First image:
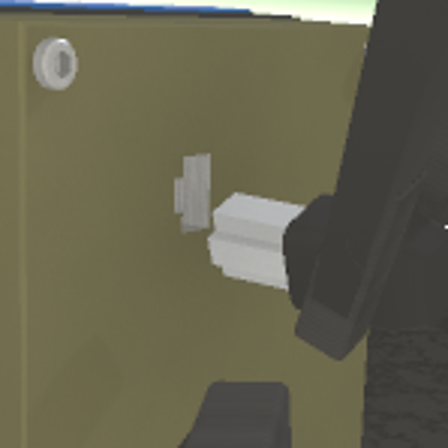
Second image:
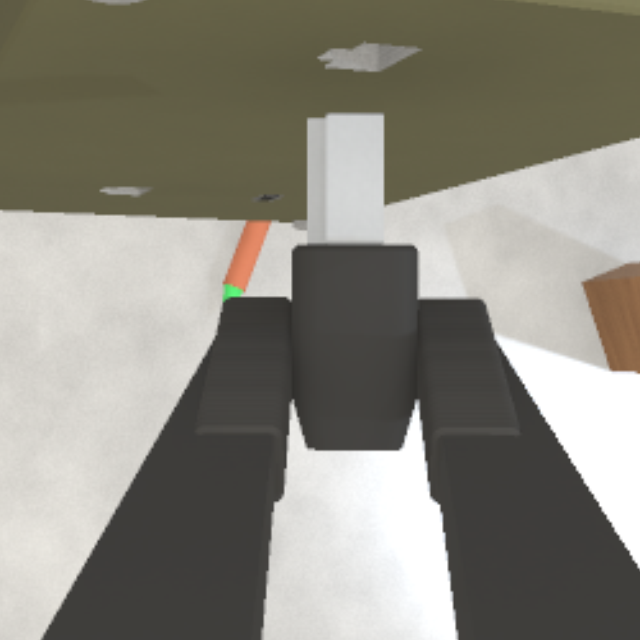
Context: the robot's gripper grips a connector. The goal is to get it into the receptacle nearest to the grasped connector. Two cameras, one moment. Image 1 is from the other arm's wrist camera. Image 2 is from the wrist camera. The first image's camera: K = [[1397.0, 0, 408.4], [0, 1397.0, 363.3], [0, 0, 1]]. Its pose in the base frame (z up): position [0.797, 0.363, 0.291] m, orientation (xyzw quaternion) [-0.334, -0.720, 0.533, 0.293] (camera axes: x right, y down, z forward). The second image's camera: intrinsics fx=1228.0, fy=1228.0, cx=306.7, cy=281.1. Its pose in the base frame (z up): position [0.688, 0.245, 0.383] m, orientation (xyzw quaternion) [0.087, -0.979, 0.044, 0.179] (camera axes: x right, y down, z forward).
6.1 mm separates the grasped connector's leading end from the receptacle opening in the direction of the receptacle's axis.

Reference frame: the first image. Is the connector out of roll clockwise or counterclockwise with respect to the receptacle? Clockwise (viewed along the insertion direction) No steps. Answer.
Counterclockwise
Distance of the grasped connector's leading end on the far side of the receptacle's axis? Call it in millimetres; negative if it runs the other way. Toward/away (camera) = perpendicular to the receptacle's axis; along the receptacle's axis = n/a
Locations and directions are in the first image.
1.6
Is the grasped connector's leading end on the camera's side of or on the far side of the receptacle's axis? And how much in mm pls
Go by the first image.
Far side, 1.6 mm
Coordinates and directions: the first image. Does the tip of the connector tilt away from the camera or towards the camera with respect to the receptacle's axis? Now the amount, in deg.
Towards, 1°
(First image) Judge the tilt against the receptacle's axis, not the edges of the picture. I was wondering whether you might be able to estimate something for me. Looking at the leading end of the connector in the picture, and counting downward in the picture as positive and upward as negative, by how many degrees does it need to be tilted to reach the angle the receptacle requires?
+2°
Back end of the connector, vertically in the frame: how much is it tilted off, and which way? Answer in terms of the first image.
2°, down
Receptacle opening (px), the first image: [196, 193]
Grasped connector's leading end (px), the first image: [228, 233]
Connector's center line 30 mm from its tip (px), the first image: [393, 269]
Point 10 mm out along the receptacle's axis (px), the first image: [248, 201]
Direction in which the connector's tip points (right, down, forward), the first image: [-0.89, -0.22, 0.41]
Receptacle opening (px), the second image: [371, 58]
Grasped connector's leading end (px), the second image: [354, 120]
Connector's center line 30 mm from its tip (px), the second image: [354, 373]
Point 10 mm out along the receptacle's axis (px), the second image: [371, 145]
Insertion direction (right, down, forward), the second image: [0.00, -1.00, 0.06]
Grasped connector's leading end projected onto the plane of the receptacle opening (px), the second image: [354, 69]
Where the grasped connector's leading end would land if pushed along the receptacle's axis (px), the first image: [197, 228]
